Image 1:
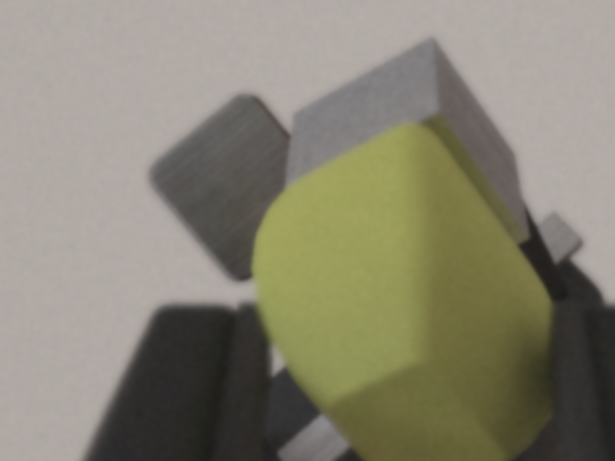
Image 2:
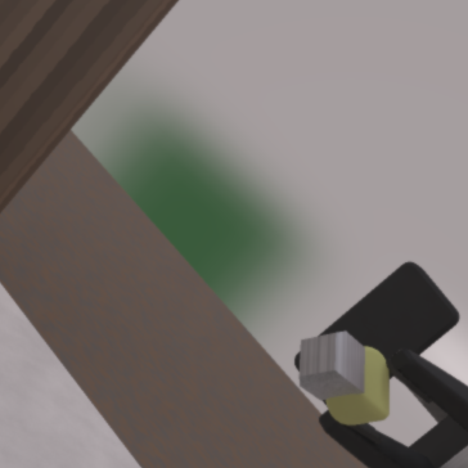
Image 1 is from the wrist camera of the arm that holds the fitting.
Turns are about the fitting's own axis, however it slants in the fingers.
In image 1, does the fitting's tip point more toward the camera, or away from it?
away
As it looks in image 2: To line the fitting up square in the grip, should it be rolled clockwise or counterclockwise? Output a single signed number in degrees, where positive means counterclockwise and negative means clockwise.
32
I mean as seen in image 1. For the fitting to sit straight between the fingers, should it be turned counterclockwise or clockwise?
clockwise
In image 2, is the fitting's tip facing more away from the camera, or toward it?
toward
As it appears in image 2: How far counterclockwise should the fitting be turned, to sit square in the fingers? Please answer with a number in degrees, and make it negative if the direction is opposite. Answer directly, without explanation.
32
